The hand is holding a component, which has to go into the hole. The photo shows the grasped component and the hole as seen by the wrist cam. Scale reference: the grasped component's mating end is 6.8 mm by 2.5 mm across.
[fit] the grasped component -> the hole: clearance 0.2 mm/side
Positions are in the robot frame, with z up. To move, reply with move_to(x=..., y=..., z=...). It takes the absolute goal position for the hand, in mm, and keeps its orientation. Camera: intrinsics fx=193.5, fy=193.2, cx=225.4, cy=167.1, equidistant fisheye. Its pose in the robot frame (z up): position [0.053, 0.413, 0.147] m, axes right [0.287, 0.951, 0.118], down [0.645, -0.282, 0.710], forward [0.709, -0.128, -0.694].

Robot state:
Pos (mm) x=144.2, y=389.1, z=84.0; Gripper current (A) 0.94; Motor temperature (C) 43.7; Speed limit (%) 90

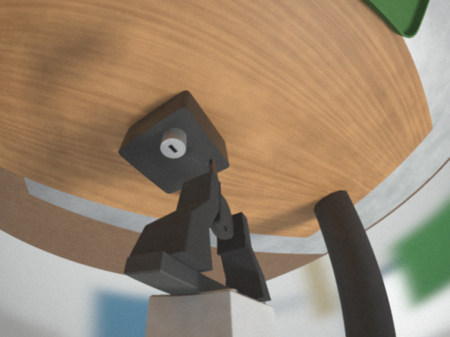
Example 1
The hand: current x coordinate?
144.2 mm

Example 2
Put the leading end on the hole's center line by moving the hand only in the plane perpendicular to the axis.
move_to(x=131.5, y=367.0, z=84.0)
